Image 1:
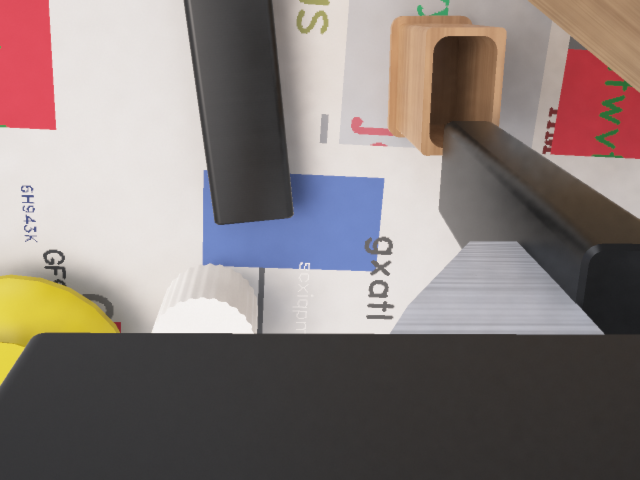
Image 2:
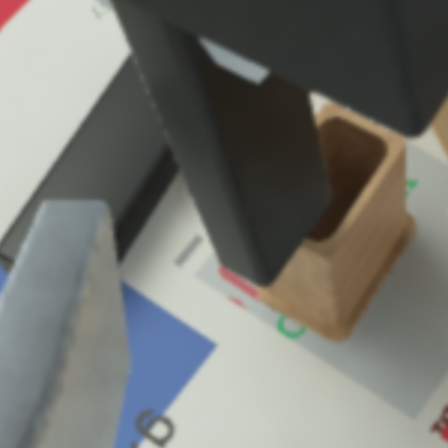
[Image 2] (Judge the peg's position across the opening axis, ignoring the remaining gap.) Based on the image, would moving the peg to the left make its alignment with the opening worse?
Yes

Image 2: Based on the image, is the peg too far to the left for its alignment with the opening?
Yes

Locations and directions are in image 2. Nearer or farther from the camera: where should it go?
farther

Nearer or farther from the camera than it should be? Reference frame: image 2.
nearer

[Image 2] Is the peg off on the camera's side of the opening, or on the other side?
the camera's side

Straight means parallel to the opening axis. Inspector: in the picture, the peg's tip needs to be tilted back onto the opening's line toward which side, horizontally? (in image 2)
Left

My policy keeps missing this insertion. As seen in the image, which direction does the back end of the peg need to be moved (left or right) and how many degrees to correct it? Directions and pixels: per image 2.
Right, 3 degrees

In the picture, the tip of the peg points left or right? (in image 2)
right

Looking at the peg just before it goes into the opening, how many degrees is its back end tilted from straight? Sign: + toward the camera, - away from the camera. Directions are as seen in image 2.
-3°

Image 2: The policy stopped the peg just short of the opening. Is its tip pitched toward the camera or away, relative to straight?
Its tip is pitched toward the camera.

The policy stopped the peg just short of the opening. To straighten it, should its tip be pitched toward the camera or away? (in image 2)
Its tip should be pitched away from the camera.
